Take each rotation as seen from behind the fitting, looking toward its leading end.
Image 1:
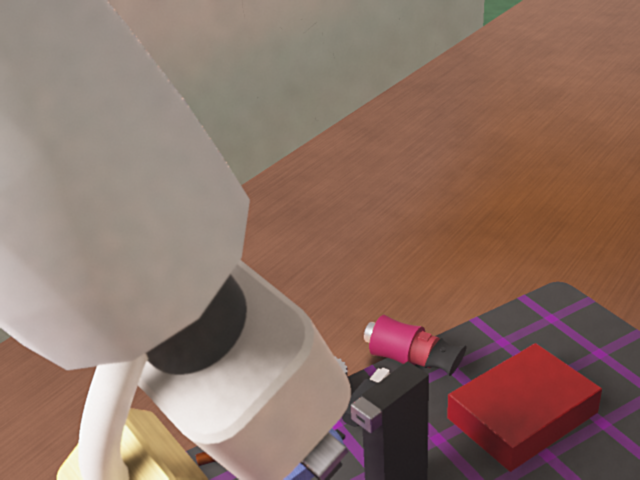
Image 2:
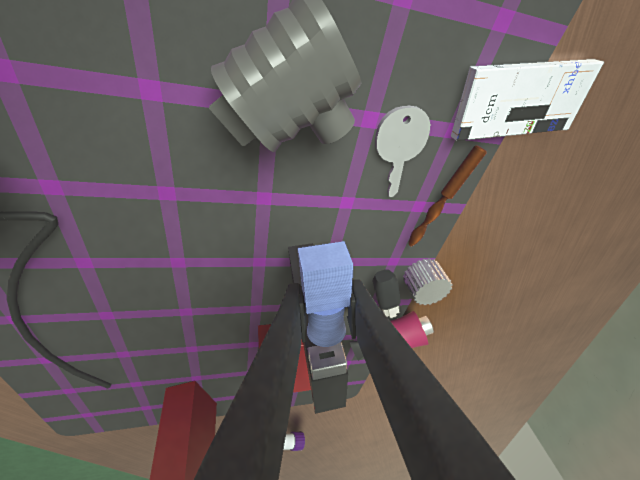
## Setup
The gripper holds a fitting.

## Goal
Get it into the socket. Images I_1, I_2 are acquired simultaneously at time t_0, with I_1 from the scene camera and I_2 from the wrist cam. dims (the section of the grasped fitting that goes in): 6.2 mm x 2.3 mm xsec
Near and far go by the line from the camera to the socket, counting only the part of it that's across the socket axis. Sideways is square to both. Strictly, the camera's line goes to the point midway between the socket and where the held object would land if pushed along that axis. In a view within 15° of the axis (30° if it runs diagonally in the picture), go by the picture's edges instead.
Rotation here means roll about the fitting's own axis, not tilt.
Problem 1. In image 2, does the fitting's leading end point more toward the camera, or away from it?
away
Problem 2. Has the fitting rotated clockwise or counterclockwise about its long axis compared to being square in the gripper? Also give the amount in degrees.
counterclockwise, 8°
